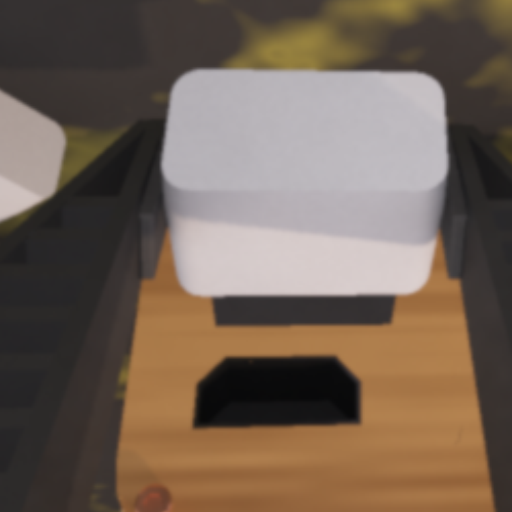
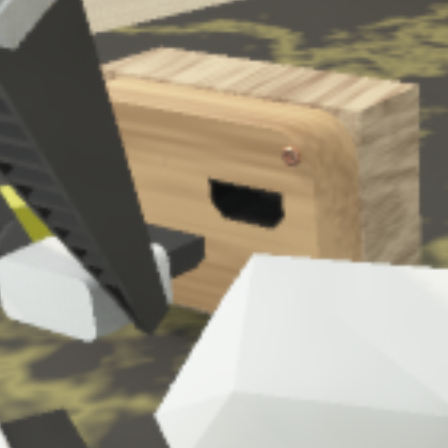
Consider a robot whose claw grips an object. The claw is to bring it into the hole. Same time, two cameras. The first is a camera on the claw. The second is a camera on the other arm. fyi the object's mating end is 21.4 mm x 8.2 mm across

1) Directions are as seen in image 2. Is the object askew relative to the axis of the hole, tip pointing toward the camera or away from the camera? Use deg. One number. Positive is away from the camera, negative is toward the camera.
2

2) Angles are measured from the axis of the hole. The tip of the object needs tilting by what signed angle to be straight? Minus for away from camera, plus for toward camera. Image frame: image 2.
+2°

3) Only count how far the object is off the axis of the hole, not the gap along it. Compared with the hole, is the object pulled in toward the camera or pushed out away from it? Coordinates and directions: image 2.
Pushed out

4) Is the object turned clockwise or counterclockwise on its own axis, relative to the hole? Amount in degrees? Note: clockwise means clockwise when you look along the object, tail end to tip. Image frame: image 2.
0°

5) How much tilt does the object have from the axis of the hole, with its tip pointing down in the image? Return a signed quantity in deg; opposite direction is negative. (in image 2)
2

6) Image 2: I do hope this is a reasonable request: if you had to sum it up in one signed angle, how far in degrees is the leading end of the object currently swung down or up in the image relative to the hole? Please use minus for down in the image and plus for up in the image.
-2°
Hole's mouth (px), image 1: (279, 390)
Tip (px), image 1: (305, 294)
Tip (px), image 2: (170, 244)
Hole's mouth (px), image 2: (246, 204)
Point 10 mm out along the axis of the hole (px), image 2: (220, 217)
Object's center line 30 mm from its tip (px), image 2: (77, 285)
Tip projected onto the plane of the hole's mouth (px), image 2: (237, 211)
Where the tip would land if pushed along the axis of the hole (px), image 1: (302, 374)
